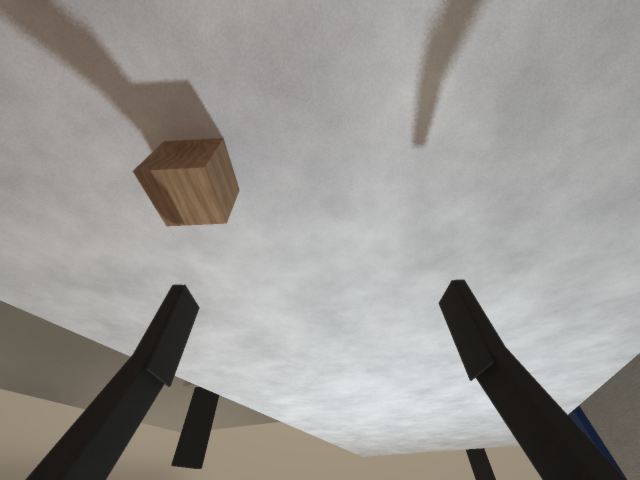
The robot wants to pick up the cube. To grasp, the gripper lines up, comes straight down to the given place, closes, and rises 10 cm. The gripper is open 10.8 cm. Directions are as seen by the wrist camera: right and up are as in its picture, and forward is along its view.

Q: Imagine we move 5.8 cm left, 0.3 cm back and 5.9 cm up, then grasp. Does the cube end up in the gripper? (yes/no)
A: yes

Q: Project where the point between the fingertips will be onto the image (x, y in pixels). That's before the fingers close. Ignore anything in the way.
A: [180, 153]

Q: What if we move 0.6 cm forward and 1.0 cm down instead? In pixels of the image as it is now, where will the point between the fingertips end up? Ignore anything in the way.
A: [319, 312]

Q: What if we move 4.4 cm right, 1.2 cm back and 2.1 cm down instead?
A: [434, 356]
